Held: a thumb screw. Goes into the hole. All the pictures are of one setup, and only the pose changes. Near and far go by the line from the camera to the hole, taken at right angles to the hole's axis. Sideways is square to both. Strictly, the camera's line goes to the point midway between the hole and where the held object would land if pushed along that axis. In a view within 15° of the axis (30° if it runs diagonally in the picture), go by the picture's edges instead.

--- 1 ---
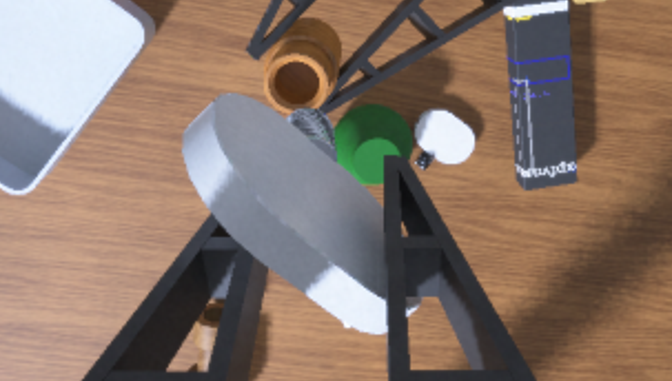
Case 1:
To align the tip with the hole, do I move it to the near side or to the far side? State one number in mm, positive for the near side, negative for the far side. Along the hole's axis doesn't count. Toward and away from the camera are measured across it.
-3

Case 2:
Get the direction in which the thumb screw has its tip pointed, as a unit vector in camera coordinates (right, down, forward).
[-0.11, -0.35, 0.93]

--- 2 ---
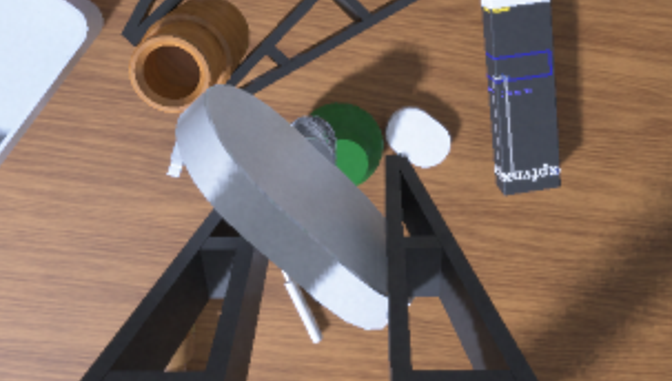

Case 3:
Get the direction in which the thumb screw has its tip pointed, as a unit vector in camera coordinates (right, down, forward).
[-0.06, -0.24, 0.97]

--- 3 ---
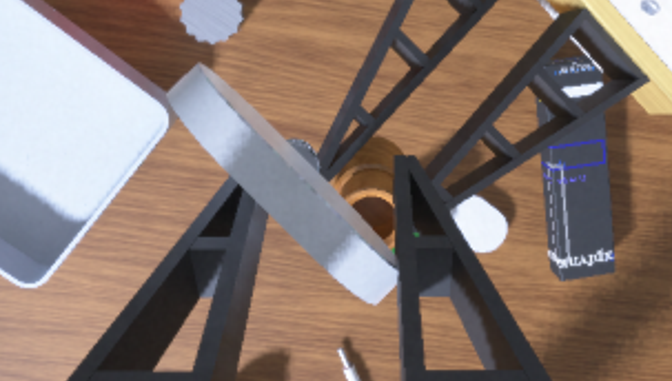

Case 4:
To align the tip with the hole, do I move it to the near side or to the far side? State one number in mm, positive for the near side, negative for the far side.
-15

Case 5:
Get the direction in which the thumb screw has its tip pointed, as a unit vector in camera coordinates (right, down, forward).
[-0.10, 0.05, 0.99]

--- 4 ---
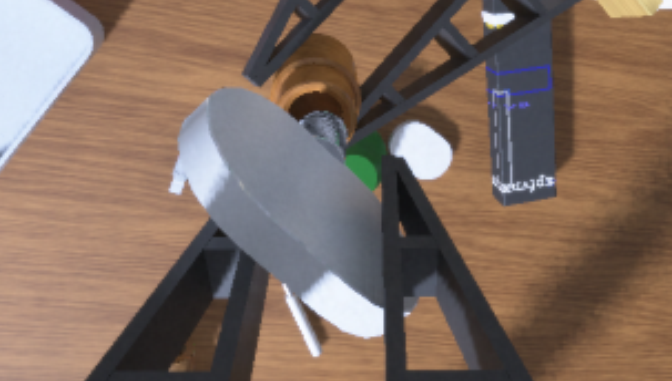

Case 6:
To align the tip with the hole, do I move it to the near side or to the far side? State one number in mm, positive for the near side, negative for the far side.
2

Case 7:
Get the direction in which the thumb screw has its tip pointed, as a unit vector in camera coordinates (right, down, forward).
[0.01, -0.31, 0.95]

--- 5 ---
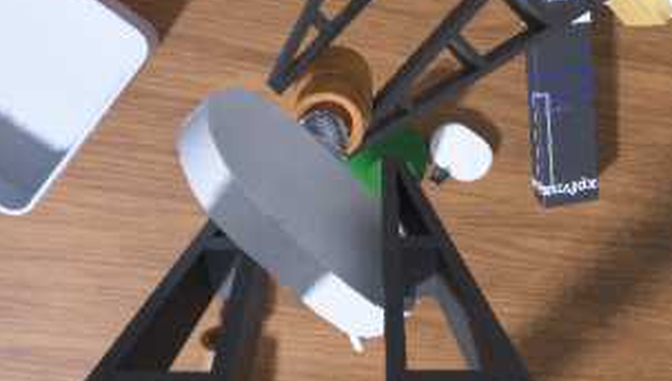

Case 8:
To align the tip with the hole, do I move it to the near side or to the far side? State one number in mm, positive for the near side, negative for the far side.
-3

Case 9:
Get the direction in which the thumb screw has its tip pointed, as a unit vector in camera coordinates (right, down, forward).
[0.01, -0.31, 0.95]

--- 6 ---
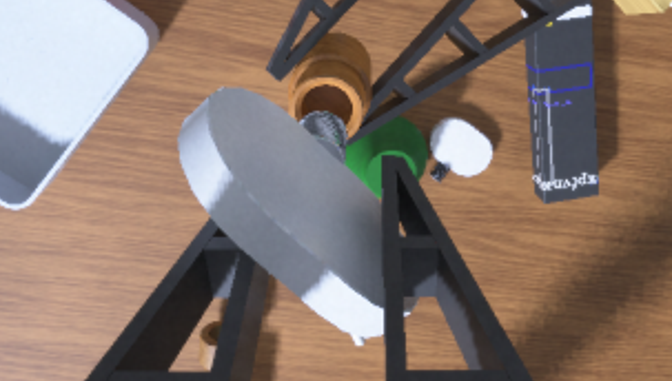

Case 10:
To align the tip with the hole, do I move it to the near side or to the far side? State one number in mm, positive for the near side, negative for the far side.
0

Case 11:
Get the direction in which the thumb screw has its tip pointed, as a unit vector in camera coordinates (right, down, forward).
[0.01, -0.31, 0.95]

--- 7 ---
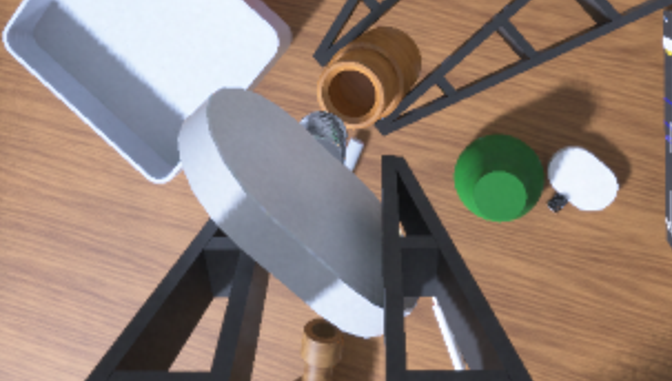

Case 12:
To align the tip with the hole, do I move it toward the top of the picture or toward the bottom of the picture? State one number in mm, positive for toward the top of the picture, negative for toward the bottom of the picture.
2

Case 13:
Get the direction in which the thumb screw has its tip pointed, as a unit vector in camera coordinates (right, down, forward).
[0.01, -0.31, 0.95]

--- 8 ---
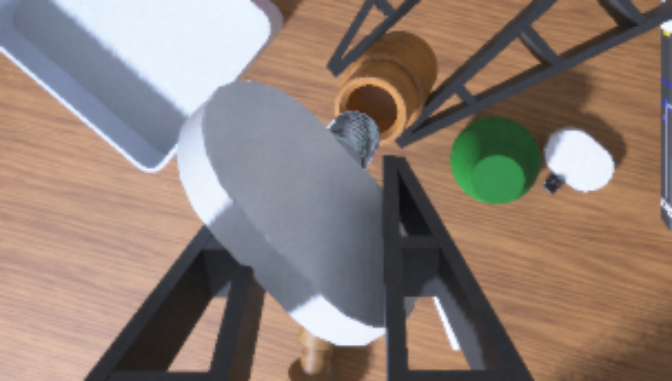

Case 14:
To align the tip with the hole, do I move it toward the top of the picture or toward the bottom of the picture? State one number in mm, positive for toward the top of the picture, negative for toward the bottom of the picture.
0

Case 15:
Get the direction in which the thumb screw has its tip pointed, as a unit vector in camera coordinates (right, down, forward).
[0.25, -0.31, 0.92]
